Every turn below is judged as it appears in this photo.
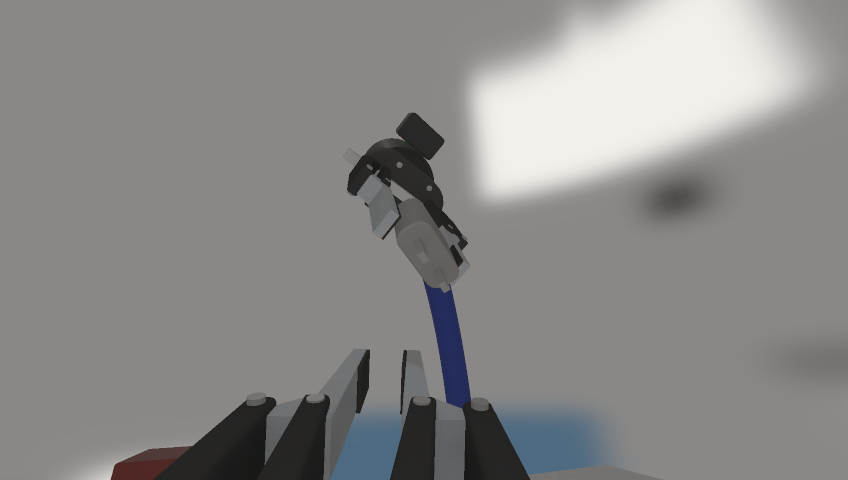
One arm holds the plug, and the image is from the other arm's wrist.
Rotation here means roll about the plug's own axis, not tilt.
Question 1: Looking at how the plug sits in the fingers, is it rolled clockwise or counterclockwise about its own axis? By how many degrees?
20° clockwise
